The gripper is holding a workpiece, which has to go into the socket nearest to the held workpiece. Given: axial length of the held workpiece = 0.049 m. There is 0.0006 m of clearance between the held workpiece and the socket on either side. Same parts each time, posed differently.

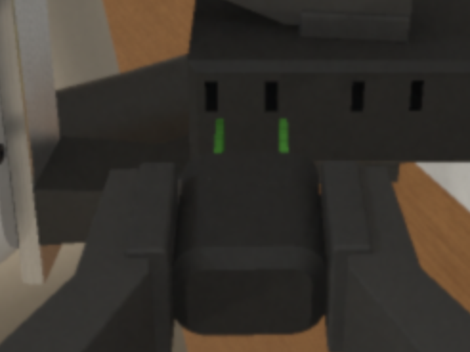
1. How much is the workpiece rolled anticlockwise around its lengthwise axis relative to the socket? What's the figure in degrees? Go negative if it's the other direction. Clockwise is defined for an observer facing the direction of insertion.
0

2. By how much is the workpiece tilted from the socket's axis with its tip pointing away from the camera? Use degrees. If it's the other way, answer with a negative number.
-3

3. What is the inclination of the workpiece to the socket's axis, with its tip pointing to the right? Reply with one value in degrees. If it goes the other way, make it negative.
0
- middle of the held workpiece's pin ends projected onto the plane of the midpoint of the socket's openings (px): (252, 103)
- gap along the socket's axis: 11.1 mm

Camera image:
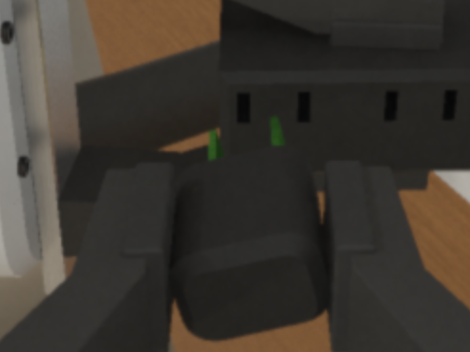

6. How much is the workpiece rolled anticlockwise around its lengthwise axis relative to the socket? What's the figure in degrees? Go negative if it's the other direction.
14

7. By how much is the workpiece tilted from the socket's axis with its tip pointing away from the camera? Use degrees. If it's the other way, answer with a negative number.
0

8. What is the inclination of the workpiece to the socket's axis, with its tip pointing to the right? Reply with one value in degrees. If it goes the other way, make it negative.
0
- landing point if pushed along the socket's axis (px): (246, 116)
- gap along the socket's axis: 7.5 mm

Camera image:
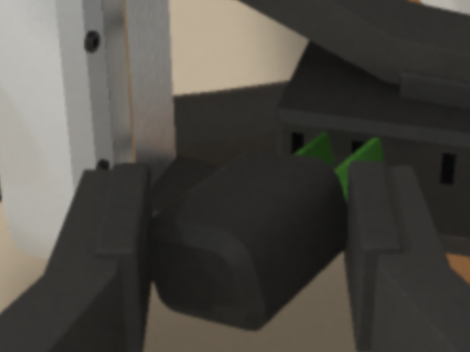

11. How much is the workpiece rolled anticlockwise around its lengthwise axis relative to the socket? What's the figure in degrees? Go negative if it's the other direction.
17

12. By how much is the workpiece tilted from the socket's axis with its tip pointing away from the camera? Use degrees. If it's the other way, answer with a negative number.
-7

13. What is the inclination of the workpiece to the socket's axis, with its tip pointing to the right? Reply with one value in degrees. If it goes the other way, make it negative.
22
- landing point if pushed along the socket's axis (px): (357, 139)
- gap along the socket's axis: 3.4 mm

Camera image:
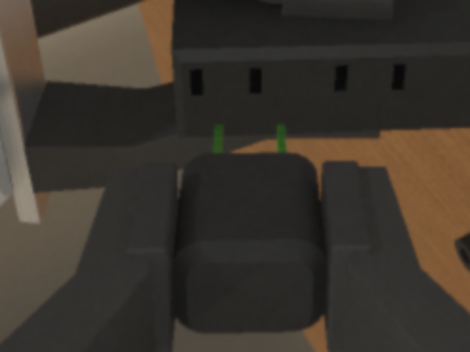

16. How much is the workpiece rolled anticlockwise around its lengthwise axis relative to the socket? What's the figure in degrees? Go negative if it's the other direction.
-1

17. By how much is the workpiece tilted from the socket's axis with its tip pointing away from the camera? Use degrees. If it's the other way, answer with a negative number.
13

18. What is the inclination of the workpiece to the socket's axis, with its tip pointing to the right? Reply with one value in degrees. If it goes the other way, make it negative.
1
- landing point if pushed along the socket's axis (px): (247, 84)
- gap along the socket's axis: 15.7 mm

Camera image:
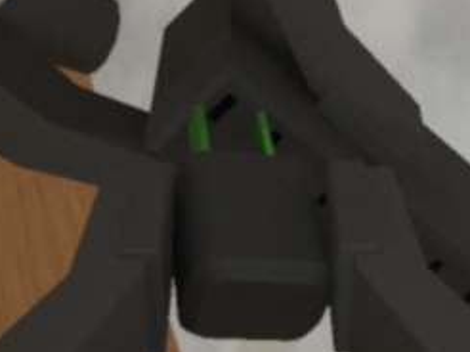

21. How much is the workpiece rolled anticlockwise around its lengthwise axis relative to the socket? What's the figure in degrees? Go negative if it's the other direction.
30

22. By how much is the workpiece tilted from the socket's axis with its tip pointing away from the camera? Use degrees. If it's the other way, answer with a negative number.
-9

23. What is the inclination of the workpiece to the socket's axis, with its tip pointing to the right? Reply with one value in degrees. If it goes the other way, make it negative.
-8
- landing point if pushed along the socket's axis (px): (226, 114)
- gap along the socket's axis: 1.6 mm
